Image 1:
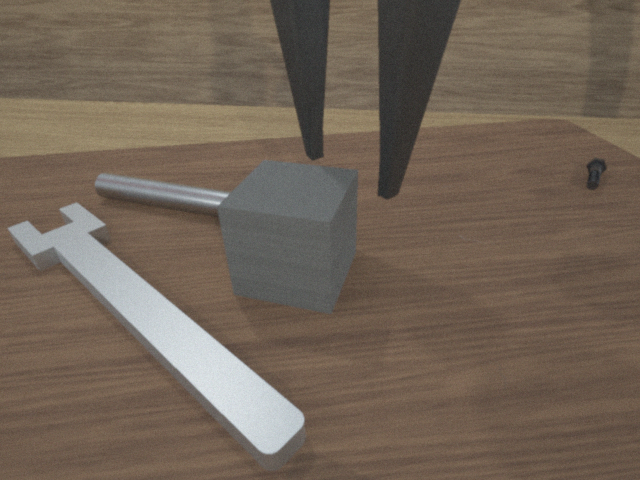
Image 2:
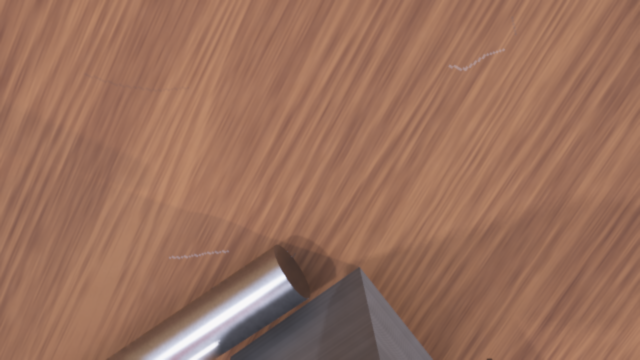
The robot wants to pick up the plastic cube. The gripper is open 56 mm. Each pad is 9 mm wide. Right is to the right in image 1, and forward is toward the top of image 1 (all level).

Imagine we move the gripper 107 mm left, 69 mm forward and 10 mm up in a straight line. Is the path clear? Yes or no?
No
